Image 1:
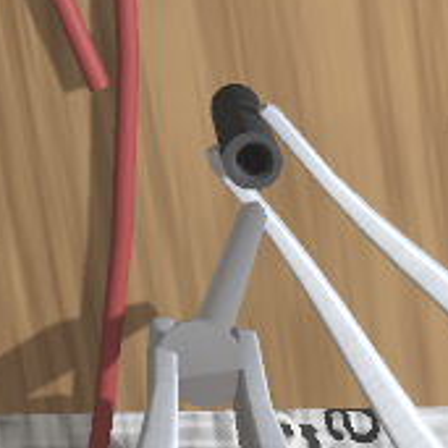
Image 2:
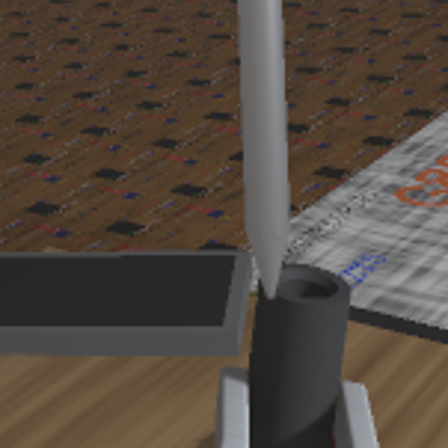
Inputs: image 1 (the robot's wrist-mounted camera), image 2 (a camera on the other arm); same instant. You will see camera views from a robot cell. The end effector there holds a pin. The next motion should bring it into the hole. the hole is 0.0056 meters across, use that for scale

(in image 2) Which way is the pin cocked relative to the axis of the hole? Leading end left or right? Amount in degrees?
right, 9.0°
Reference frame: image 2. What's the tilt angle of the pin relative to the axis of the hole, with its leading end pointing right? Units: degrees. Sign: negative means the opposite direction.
9.0
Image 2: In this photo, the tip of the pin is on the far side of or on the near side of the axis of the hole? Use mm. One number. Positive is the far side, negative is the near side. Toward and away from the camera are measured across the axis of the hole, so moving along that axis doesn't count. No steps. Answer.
-6.2
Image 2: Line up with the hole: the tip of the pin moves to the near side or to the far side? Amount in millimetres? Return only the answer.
far side, 6.2 mm
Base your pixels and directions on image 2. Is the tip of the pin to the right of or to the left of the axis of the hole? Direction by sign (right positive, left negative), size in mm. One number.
-3.5
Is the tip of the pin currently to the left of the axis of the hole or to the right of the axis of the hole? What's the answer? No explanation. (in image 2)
left
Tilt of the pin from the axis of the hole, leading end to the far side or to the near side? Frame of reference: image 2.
near side
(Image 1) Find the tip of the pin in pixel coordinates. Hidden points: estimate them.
[256, 202]
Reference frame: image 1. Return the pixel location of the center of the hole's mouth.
[252, 161]
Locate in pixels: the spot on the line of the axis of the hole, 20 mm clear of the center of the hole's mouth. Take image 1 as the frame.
[265, 200]
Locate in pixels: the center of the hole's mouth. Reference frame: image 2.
[305, 283]
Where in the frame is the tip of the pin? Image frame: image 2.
[270, 297]
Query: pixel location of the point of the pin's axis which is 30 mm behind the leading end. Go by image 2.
[260, 15]
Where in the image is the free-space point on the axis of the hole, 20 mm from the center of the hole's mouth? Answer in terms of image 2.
[326, 110]
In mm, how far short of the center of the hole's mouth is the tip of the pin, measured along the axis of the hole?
0.6 mm
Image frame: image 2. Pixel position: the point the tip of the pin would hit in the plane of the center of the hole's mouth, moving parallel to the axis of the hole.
[269, 302]
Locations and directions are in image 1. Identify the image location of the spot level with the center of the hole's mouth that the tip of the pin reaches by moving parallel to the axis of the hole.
[256, 201]
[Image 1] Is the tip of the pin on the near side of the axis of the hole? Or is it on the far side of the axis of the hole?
far side
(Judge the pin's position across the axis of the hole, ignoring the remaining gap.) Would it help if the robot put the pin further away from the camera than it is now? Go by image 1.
No
